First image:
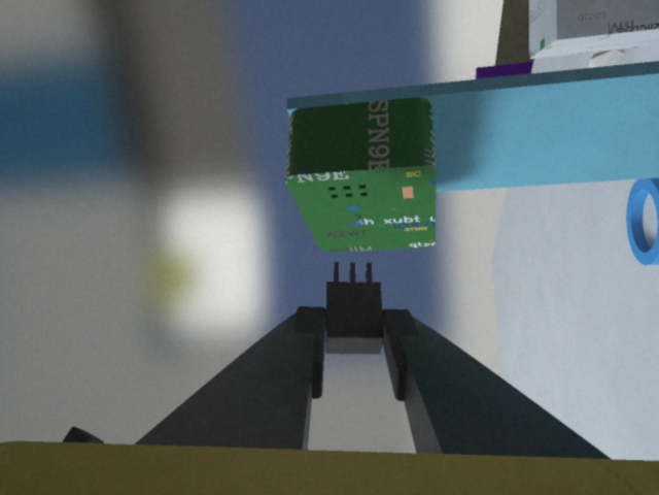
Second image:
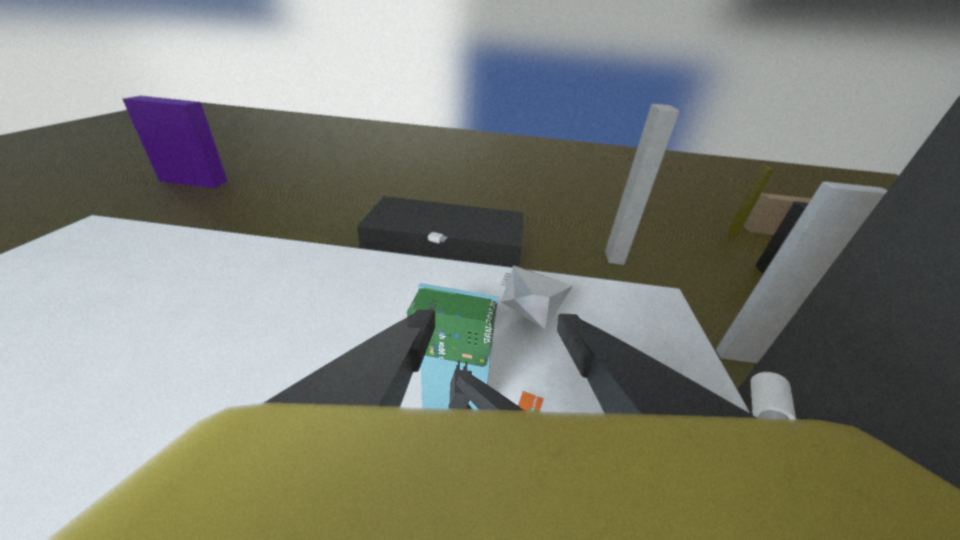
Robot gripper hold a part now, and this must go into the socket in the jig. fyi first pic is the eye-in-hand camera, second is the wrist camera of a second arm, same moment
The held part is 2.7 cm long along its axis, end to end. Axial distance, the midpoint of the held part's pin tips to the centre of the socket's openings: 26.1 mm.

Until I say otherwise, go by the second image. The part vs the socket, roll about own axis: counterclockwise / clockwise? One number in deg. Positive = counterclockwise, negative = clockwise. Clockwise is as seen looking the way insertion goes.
-11
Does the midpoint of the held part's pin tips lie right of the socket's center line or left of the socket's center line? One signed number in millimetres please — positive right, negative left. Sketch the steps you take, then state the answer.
Tip at (460, 366), socket at (472, 338)
Gap along the axis ≈ 26.1 mm
Pushed straight in, it lands at (468, 339)
Its miss has a component of 3.7 px left
Scale that way ≈ 1.35 px/mm
Offset = 3.7 / 1.35 = 2.7 mm
Answer: -2.7
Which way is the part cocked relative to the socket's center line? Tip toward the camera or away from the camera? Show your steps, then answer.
Tip at (460, 366)
20 mm back along its center line: (460, 391)
If it were straight, that would be at (453, 390)
The difference has a component of 0.5 px away from the camera
At about 0.97 px/mm, that's 0.5 / 0.97 = 0.5 mm
Its tail end leans asin(0.5 / 20) = 1° that way, so its tip points toward the camera
Answer: toward
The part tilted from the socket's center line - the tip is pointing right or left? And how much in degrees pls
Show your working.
Tip at (460, 366)
20 mm back along its center line: (460, 391)
If it were straight, that would be at (453, 390)
The difference has a component of 7.2 px right
At about 1.56 px/mm, that's 7.2 / 1.56 = 4.6 mm
Its tail end leans asin(4.6 / 20) = 13° that way, so its tip points left
Answer: left, 13°
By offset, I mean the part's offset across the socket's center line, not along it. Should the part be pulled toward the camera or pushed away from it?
pulled
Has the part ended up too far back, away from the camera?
Yes
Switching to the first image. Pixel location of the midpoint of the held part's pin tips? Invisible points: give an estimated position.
(352, 268)
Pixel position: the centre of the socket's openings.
(348, 191)
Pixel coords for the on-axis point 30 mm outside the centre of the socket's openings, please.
(346, 276)
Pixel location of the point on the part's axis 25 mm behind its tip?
(353, 339)
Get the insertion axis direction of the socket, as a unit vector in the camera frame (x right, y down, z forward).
[0.03, -0.92, 0.39]
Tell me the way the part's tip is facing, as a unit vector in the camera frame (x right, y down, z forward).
[0.01, -0.80, 0.59]
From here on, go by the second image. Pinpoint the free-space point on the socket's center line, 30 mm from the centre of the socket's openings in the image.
(463, 370)
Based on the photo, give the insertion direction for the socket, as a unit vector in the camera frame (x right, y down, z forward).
[0.19, -0.55, 0.82]
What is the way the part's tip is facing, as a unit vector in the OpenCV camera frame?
[-0.03, -0.62, 0.79]
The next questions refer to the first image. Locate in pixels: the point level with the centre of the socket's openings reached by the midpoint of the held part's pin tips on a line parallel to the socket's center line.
(353, 195)
